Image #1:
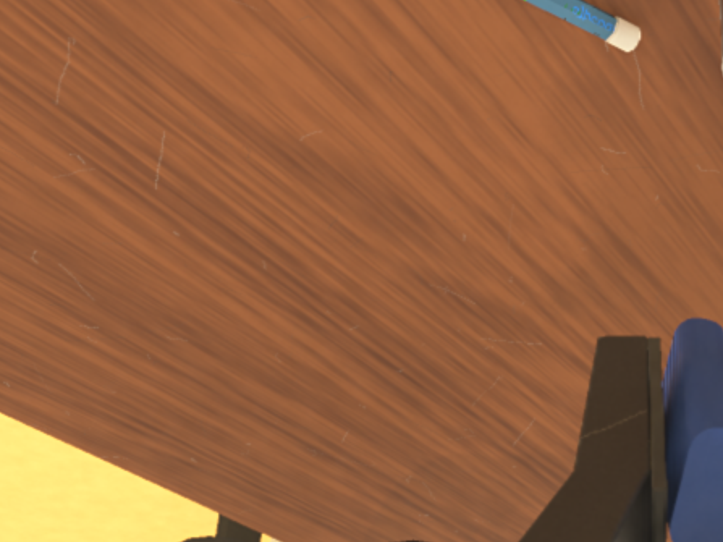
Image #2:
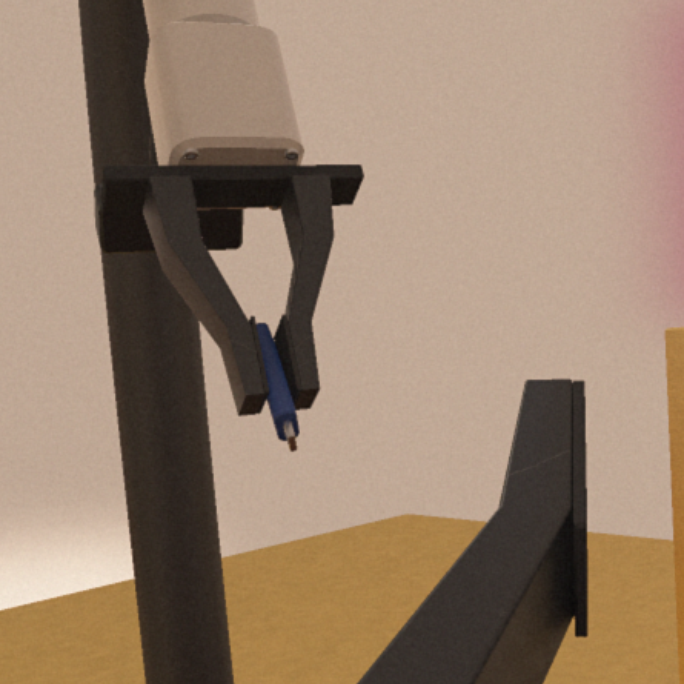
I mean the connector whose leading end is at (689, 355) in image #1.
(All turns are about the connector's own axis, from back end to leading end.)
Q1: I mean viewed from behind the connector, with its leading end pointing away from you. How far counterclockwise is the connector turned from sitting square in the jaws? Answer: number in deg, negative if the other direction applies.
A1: -13

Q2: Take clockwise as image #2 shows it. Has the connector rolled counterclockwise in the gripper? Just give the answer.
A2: Yes

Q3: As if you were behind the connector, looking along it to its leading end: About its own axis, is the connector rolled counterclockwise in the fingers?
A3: No
